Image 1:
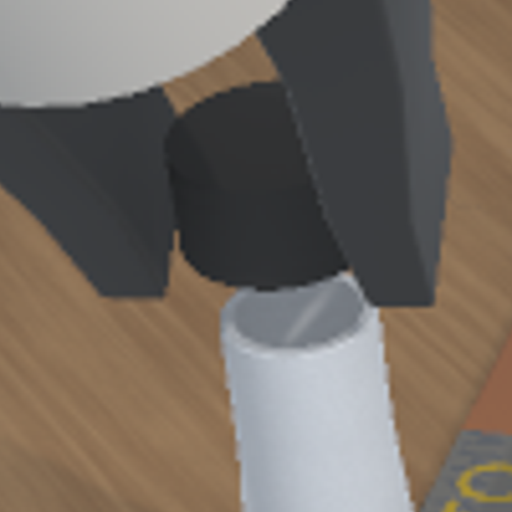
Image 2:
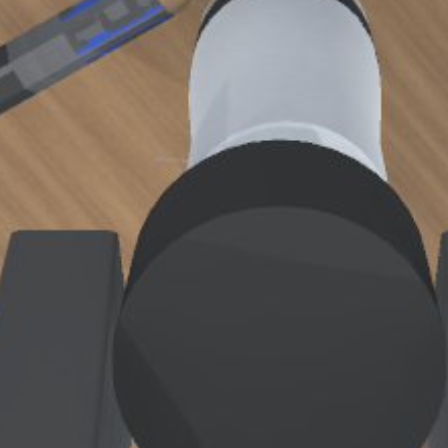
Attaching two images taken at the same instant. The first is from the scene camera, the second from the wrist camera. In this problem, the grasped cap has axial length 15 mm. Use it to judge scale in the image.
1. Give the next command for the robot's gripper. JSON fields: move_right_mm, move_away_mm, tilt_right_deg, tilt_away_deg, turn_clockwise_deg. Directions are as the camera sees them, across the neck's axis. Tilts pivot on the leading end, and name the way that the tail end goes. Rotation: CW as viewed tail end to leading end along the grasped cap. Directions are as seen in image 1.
{"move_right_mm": 0.6, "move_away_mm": -0.2, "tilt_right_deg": 0, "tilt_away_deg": 0, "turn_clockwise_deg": 0}
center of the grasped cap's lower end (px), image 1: x=282, y=234
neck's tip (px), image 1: x=298, y=311
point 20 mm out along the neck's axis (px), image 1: x=279, y=178
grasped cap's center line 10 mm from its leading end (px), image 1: x=272, y=167
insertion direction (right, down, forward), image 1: [0.04, 0.81, 0.59]
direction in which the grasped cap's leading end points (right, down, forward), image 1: [0.04, 0.81, 0.59]
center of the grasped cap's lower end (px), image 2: x=279, y=281
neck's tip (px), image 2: x=286, y=226
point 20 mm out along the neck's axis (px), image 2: x=287, y=326
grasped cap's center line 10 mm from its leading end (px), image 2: x=279, y=336
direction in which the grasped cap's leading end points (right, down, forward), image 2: [0.00, -0.17, 0.99]
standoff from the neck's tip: 11.7 mm
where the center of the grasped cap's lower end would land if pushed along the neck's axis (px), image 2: x=279, y=226
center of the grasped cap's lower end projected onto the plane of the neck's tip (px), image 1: x=293, y=311
